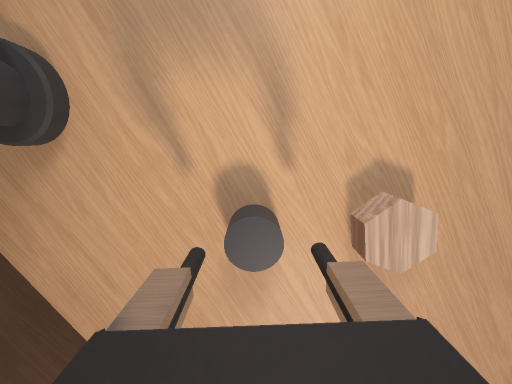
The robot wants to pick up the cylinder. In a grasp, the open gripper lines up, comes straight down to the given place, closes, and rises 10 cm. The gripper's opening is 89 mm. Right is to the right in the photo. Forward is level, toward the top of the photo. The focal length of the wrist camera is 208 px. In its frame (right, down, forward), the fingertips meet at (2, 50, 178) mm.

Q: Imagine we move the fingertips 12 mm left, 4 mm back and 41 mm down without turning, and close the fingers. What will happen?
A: It's held firmly, and lifts cleanly.

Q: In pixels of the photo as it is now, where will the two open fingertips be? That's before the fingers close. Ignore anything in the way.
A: (203, 236) and (288, 233)

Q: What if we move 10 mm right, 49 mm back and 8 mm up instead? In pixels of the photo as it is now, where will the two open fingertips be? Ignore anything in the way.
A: (218, 307) and (320, 304)

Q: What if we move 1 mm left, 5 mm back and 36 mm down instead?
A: (213, 239) and (299, 235)

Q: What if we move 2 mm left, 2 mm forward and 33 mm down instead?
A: (211, 234) and (299, 230)

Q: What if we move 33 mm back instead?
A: (208, 285) and (307, 282)

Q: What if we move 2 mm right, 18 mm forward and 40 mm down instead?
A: (215, 216) and (302, 213)

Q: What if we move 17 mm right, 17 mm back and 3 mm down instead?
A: (227, 267) and (327, 263)

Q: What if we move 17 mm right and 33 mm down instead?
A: (230, 235) and (318, 232)

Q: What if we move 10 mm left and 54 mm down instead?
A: (208, 227) and (288, 224)
